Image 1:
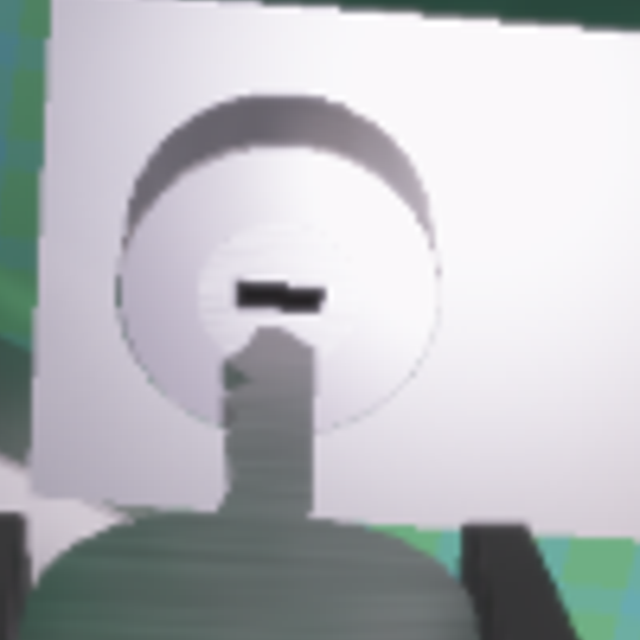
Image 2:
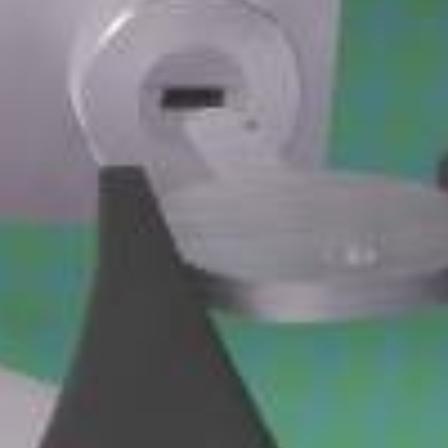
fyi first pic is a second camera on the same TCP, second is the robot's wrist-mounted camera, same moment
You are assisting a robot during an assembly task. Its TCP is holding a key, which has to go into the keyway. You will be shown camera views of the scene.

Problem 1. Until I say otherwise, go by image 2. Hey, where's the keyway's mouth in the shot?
(193,98)
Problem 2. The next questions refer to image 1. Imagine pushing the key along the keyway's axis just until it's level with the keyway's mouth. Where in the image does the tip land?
(271,298)
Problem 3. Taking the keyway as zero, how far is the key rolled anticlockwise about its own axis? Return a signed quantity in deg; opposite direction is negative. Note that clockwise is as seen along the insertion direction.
2.7
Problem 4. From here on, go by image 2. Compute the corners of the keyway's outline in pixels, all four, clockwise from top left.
(162,87), (225,87), (223,109), (161,108)
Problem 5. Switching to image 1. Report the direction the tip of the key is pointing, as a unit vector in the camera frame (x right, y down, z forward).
[0.06, -0.36, 0.93]
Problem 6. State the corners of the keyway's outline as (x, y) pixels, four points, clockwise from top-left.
(234,278), (326,285), (323,315), (231,308)
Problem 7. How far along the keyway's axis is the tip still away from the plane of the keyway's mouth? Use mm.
7.5 mm
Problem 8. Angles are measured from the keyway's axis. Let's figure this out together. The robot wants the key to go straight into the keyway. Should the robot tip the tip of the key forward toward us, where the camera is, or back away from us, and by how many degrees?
Back away from us, 2.1 degrees.
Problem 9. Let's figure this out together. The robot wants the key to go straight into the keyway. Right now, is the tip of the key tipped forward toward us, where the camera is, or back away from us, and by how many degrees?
Forward toward us, 2.1 degrees.
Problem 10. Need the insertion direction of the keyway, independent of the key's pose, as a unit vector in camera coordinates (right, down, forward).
[0.04, -0.33, 0.94]
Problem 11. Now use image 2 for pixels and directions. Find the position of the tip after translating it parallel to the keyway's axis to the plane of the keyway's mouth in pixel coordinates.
(198,97)
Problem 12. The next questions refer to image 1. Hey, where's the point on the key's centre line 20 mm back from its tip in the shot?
(261,478)
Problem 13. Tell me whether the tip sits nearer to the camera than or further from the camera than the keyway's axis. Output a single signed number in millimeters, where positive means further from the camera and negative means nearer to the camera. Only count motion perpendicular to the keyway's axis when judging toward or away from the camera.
0.1
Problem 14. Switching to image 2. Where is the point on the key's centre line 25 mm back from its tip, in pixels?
(270,185)
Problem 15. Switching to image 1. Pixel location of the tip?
(270,339)
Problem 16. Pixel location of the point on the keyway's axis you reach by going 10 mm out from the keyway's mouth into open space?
(278,353)
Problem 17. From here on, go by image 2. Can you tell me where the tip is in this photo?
(211,116)
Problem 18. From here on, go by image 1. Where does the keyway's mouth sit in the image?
(279,297)
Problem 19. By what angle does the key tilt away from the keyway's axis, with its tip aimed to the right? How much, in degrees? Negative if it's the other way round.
1.4
